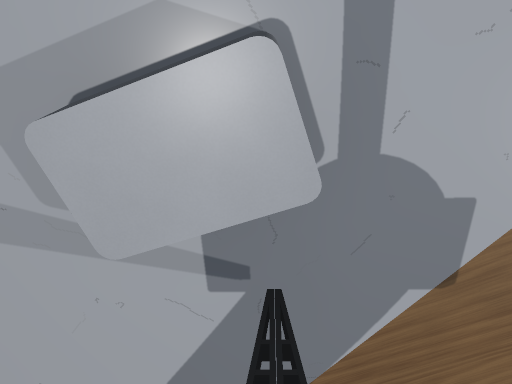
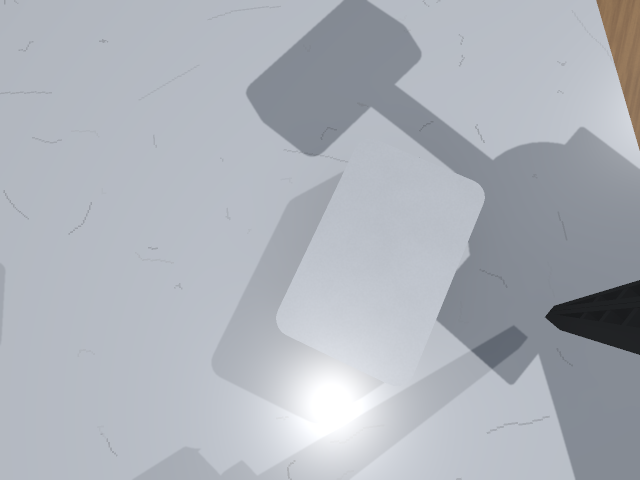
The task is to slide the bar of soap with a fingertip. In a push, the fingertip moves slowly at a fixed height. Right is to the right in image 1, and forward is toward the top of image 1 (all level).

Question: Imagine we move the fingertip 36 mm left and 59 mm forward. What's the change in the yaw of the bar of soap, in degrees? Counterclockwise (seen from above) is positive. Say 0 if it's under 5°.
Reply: -19

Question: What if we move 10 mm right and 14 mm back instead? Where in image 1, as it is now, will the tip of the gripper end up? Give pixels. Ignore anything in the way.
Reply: (298, 320)

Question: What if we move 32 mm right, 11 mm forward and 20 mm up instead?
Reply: (367, 312)
